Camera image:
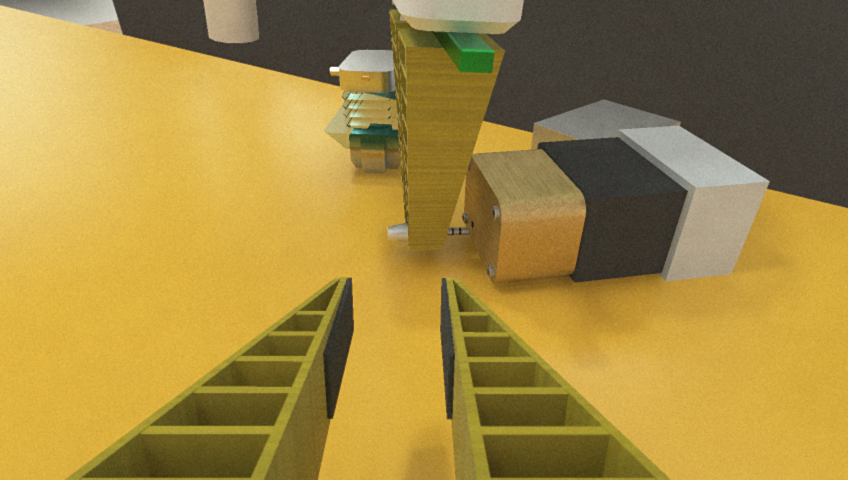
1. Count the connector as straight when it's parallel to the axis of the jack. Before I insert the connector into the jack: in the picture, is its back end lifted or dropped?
Lifted
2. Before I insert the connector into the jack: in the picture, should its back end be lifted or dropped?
Dropped
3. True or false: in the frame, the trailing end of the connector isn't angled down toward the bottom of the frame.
True
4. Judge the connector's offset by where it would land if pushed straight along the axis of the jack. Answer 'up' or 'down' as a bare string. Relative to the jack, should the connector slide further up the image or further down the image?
up
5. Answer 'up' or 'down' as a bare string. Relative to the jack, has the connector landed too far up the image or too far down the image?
down
